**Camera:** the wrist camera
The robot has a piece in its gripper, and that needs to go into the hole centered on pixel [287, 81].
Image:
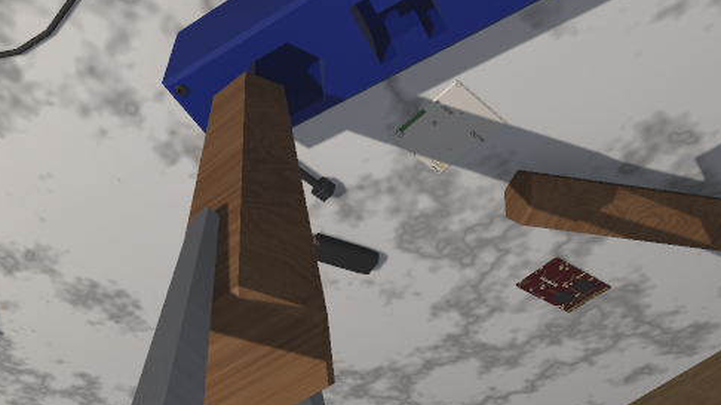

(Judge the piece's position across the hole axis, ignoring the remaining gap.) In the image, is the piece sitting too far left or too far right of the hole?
Left
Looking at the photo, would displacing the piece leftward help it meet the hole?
No
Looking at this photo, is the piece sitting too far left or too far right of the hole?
It's sitting too far left.
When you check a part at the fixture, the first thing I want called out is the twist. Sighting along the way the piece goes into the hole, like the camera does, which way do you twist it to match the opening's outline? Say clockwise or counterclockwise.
clockwise
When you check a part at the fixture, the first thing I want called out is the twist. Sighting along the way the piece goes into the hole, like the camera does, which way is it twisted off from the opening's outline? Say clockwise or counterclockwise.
counterclockwise
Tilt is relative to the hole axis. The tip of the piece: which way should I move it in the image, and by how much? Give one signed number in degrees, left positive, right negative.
-2°
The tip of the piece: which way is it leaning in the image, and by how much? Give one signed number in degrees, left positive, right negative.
2°
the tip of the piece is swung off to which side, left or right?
left
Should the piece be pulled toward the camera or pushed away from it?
pulled
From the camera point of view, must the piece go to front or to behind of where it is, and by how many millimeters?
To front, 9 mm
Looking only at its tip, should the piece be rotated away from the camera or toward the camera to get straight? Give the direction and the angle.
Toward the camera, 14°
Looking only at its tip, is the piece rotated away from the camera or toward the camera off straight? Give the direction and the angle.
Away from the camera, 14°
